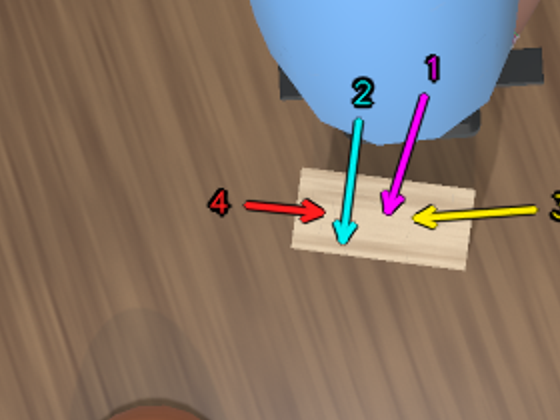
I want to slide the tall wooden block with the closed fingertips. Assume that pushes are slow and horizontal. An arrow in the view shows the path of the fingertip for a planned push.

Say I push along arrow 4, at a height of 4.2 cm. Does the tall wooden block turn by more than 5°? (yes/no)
no

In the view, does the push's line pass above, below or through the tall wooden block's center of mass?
Through it

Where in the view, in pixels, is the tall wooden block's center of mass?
(389, 219)

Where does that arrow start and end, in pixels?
From (247, 205) to (320, 212)
